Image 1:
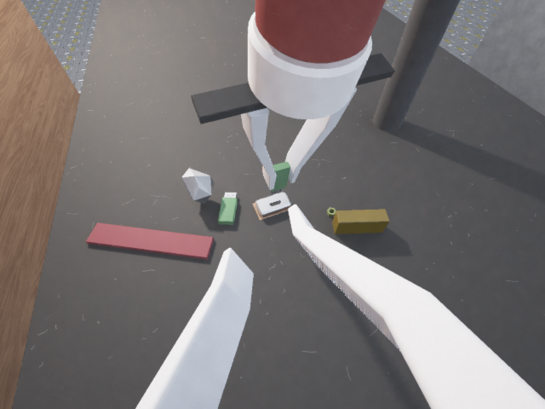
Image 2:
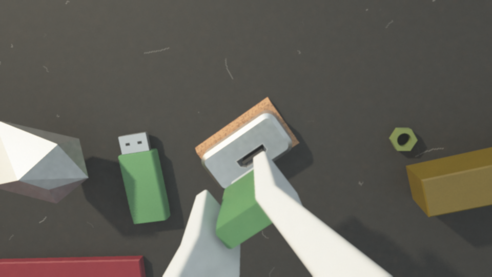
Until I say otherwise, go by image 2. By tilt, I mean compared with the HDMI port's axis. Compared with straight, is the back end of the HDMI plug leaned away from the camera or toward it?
Toward the camera

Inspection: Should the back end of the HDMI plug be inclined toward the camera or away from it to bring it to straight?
The back end should be inclined 2° away from the camera.

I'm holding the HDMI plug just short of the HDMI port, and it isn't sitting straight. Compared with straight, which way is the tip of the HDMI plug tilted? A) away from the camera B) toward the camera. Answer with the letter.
A

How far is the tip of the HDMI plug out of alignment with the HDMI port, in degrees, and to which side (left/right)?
2 degrees, left

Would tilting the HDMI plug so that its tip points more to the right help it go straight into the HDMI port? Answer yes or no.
yes

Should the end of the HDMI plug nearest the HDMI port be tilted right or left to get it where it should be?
right
